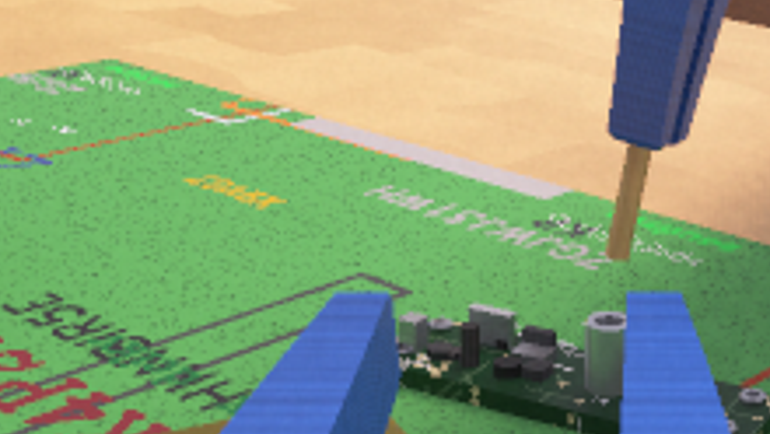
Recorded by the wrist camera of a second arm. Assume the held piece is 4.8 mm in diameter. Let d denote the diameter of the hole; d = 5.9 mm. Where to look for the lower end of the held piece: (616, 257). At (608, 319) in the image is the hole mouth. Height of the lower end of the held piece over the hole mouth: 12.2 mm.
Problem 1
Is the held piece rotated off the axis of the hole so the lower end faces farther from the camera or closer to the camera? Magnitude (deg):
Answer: 4° closer
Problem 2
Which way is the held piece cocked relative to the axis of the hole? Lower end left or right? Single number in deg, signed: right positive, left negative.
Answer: -11
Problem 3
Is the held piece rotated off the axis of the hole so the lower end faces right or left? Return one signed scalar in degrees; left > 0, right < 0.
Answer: 11
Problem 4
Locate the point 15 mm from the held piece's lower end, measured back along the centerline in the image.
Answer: (632, 183)
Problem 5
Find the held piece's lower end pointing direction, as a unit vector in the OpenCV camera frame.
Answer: [-0.21, 0.92, 0.32]
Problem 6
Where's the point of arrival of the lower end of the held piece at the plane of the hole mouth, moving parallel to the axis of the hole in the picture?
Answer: (615, 314)
